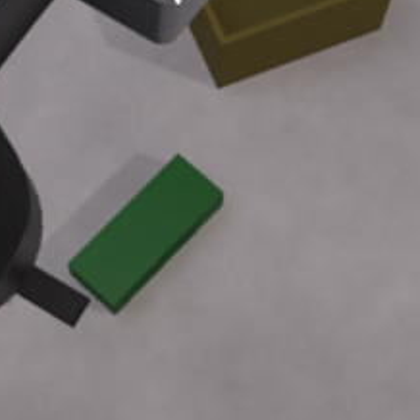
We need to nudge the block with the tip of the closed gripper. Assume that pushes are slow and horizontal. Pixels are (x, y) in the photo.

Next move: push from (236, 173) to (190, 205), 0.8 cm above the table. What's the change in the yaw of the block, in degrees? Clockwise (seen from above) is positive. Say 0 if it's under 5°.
0
